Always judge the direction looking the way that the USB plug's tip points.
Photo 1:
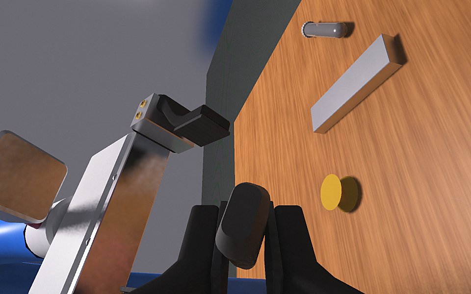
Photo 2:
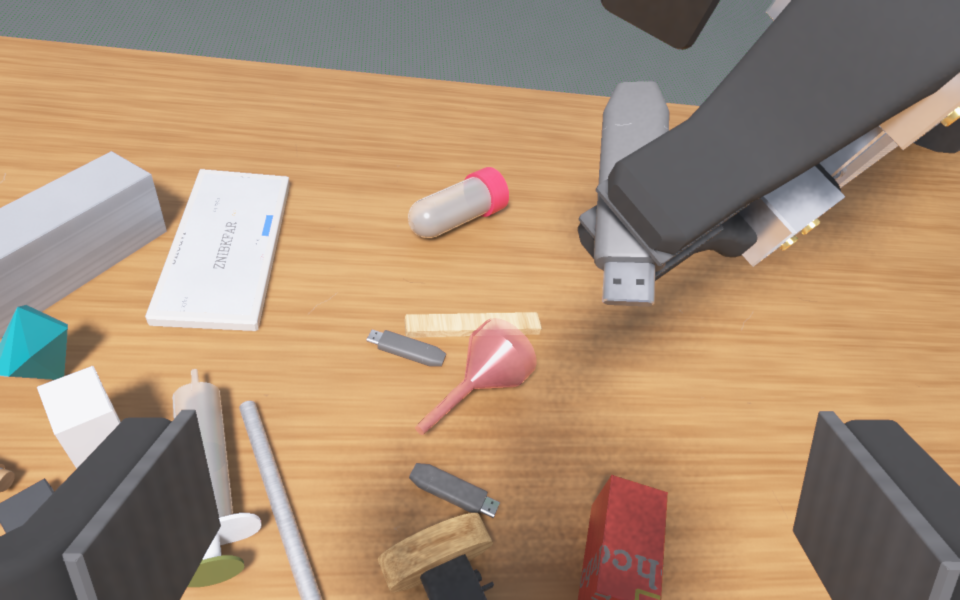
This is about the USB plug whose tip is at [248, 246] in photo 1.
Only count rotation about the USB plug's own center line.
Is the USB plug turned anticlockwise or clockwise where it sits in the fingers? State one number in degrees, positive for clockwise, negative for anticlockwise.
19

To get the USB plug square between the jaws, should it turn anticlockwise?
yes
